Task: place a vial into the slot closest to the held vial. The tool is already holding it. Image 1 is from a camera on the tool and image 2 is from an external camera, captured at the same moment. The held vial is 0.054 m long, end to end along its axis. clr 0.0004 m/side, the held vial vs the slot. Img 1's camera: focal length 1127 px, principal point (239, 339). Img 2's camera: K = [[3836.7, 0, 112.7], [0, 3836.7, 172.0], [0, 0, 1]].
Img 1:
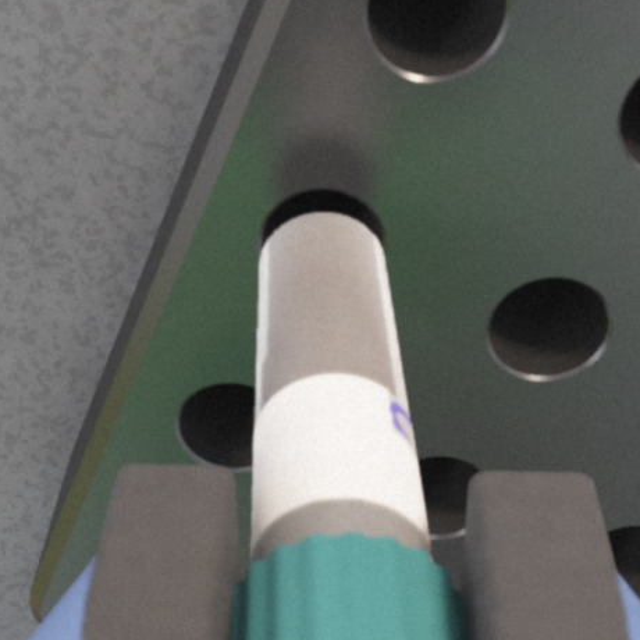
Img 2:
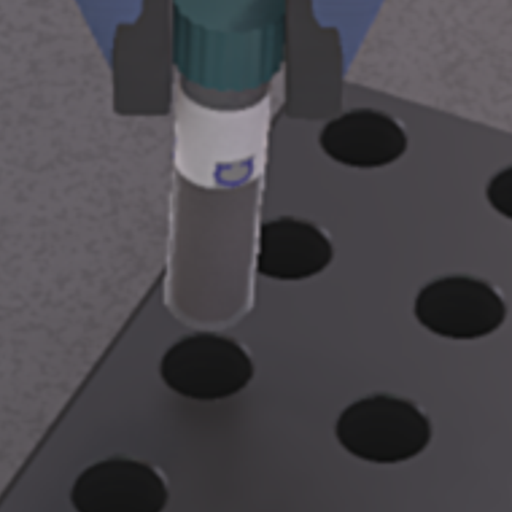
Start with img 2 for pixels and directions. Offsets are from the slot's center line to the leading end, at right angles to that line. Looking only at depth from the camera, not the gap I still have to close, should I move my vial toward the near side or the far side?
Toward the near side.
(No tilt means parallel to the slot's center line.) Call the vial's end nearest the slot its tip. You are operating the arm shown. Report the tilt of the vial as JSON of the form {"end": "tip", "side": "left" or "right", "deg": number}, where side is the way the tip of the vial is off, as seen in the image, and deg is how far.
{"end": "tip", "side": "left", "deg": 2}
